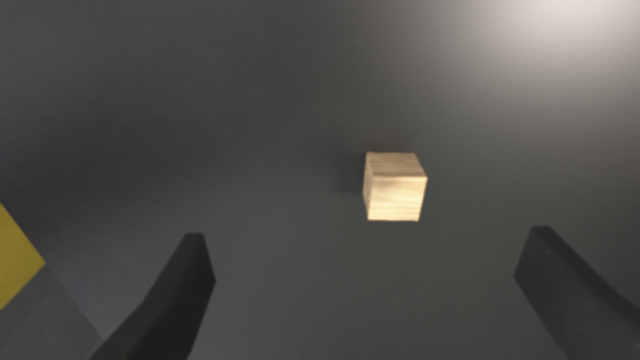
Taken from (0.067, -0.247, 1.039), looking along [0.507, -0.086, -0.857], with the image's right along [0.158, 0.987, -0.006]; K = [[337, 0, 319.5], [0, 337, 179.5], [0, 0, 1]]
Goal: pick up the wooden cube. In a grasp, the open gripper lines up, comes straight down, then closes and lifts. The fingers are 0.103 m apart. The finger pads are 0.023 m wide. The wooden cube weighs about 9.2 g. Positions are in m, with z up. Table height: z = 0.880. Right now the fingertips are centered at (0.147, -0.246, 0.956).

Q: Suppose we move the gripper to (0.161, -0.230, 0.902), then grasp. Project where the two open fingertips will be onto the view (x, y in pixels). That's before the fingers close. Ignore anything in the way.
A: (282, 197) and (495, 192)

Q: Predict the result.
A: It's held firmly, and lifts cleanly.

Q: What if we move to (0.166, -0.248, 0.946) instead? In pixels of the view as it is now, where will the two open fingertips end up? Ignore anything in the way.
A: (227, 275) and (494, 270)

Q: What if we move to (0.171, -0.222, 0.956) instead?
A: (294, 299) and (580, 295)

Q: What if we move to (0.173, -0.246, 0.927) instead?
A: (247, 254) and (479, 250)

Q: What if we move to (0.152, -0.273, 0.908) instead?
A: (188, 199) and (407, 194)

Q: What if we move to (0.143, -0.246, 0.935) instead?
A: (222, 210) and (494, 205)

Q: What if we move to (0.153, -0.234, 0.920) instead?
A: (263, 205) and (504, 200)

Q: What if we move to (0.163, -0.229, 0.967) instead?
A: (267, 312) and (586, 308)

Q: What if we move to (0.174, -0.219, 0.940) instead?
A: (304, 270) and (559, 266)
